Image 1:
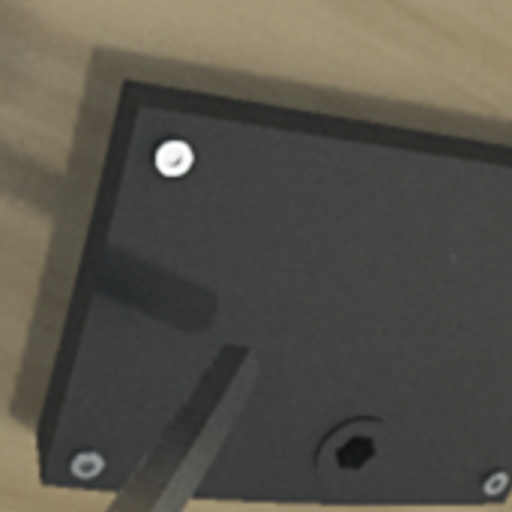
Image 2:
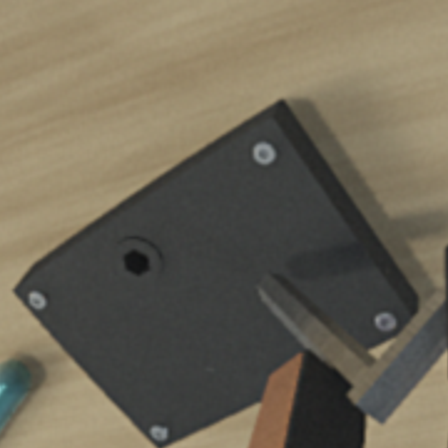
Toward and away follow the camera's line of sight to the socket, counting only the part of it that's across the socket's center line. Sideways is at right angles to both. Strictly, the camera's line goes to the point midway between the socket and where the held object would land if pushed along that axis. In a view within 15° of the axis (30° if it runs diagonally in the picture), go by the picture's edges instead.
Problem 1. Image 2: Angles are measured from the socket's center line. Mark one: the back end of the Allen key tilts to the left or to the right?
right

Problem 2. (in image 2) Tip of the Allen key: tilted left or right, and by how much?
Left by 15°

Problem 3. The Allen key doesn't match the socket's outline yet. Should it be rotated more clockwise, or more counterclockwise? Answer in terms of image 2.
It should be rotated more clockwise.

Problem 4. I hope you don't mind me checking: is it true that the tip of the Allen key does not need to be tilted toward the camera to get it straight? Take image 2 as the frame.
No

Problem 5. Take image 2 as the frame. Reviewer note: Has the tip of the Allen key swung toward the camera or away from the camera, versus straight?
The tip has swung 26° away from the camera.

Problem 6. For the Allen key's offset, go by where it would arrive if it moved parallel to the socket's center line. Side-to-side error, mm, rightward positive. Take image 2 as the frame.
29 mm

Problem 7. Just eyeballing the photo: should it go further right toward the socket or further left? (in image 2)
It should go further left.

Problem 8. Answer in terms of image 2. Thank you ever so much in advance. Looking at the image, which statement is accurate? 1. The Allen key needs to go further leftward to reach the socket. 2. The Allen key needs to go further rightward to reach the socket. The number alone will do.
1
